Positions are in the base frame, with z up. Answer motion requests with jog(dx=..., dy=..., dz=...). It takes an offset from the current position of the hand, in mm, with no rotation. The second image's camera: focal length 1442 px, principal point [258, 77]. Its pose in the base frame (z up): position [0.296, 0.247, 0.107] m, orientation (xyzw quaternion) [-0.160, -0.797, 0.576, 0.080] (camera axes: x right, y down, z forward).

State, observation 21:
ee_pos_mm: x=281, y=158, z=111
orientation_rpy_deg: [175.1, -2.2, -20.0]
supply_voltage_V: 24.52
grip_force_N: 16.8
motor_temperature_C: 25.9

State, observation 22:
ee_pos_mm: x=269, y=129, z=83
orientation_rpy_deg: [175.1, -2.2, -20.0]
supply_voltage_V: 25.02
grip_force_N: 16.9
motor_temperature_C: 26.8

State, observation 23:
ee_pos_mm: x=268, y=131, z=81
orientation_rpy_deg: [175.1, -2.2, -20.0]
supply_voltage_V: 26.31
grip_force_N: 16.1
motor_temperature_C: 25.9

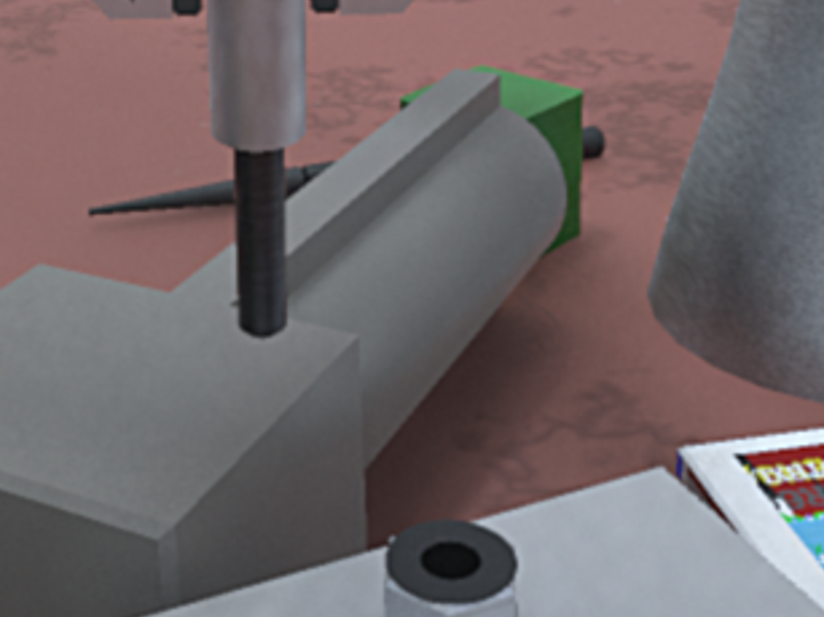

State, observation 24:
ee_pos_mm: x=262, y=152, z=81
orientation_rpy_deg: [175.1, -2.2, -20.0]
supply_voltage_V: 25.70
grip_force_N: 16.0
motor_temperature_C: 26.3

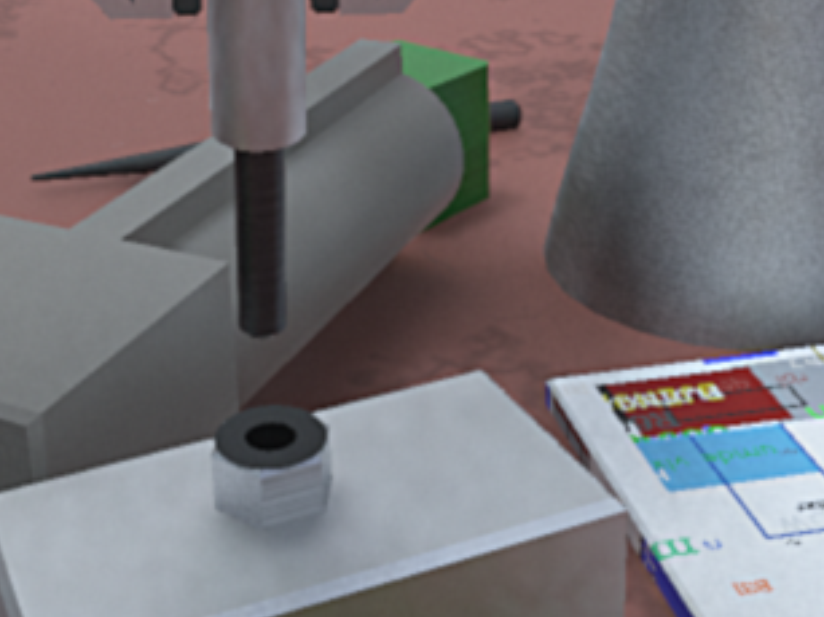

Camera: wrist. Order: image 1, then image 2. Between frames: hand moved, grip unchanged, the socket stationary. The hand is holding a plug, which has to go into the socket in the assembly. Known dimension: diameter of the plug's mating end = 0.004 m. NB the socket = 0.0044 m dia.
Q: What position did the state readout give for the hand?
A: x=262, y=152, z=81
